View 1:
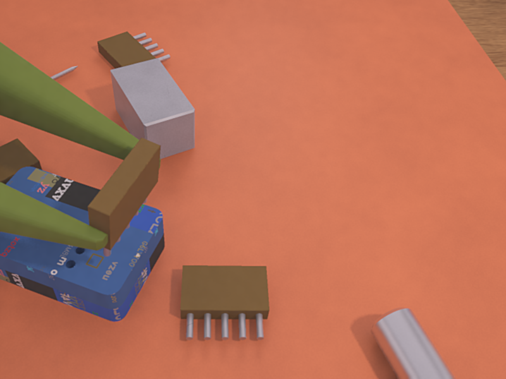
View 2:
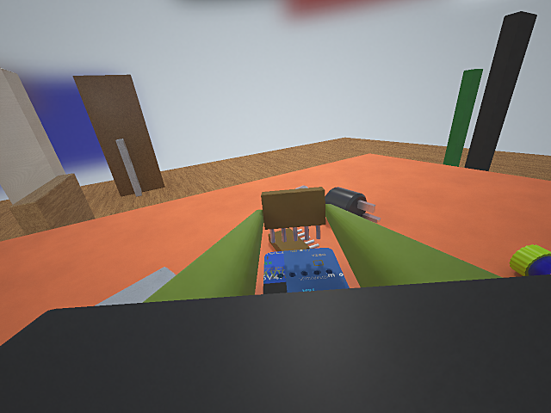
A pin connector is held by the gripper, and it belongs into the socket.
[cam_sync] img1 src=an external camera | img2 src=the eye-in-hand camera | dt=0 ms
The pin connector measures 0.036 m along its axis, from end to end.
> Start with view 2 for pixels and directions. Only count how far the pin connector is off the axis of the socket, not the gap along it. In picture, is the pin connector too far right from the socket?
No
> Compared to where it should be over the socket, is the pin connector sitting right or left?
left
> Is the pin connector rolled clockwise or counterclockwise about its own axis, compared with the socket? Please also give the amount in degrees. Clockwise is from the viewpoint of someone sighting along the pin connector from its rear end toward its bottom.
1.3° clockwise
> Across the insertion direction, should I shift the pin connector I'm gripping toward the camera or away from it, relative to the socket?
I should shift it toward the camera.
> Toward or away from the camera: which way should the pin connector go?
Toward the camera
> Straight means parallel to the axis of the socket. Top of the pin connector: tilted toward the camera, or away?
Away
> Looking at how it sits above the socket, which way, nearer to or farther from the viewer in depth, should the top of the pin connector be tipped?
Toward the viewer
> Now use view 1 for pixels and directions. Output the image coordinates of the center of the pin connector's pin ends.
(126, 225)
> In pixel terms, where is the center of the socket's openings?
(89, 236)
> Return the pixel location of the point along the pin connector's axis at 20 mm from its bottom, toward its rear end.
(126, 198)
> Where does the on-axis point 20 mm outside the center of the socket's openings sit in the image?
(82, 209)
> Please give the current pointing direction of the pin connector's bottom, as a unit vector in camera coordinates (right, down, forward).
[-0.18, 0.62, 0.76]
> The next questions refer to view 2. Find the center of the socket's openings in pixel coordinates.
(304, 273)
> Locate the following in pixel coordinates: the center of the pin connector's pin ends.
(295, 240)
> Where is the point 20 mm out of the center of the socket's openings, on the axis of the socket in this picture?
(303, 247)
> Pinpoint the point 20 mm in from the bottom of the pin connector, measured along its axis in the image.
(293, 213)
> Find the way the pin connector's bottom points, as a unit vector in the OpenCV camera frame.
[0.09, 0.95, 0.30]
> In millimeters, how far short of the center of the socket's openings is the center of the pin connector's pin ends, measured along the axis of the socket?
13.8 mm
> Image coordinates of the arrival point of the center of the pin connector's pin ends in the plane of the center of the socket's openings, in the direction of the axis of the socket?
(296, 256)
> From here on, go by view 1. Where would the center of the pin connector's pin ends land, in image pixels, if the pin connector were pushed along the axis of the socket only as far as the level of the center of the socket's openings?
(128, 243)
